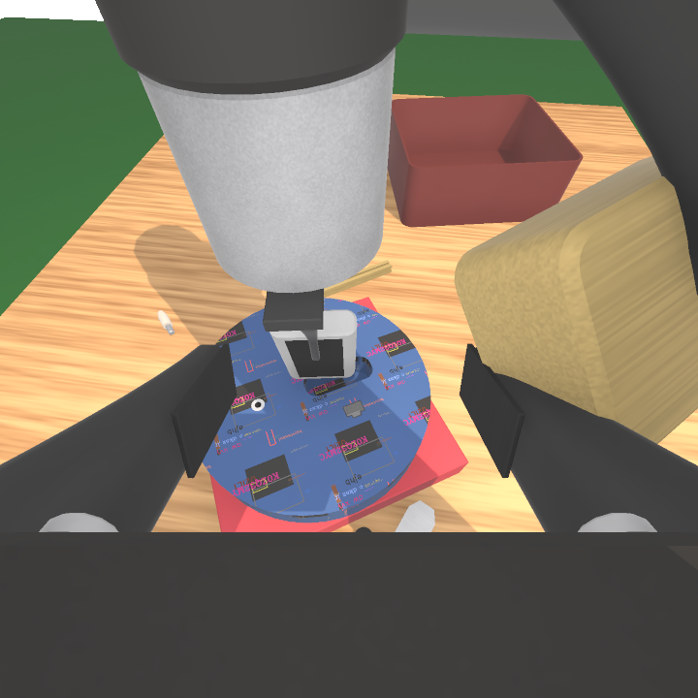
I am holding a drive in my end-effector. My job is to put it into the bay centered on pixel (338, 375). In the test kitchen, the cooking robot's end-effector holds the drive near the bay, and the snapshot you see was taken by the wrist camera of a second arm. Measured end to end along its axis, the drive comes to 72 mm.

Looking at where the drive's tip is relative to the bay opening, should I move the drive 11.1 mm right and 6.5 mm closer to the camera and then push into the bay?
Not yet. Swing the drive's tail end 11° farther from the camera, pivoting on its tip. Roll it 21° counterclockwise, as seen from its tail end. Then make that move, and guide it straight in.
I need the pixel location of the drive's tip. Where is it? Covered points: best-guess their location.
[322, 368]
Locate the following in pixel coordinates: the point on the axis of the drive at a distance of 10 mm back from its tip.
[321, 363]
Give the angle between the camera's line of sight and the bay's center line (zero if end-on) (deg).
30
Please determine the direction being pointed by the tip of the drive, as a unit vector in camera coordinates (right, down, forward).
[0.00, 0.39, 0.92]
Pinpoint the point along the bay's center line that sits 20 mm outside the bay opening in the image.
[337, 360]
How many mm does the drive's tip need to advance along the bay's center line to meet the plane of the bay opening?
1.5 mm
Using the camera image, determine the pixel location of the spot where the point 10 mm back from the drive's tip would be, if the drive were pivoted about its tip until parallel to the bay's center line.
[321, 360]
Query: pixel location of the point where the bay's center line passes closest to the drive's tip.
[338, 374]
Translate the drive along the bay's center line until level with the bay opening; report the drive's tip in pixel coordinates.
[322, 369]
